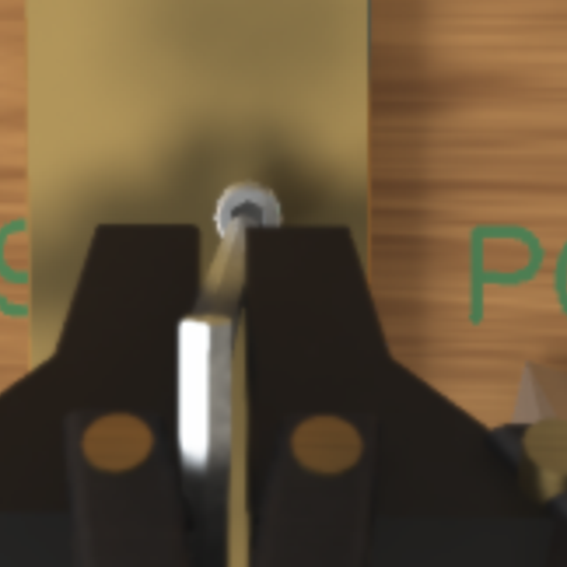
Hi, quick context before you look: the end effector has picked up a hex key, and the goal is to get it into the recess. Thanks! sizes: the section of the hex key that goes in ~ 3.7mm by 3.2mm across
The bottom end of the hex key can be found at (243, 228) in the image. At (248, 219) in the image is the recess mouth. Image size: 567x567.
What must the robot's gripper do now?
Tilt the hex key's tail end 2° toward the bottom of the picture, pivoting on its tip. Move the hex key 1 mm to the right and 1 mm toward the top of the picture. Then slide it straight in.
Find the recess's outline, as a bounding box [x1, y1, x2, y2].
[231, 201, 265, 236]
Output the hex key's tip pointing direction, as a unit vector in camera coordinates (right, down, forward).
[0.08, -0.01, 1.00]
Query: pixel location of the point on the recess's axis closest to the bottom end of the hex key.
(248, 221)
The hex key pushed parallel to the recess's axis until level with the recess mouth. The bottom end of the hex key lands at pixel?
(243, 226)
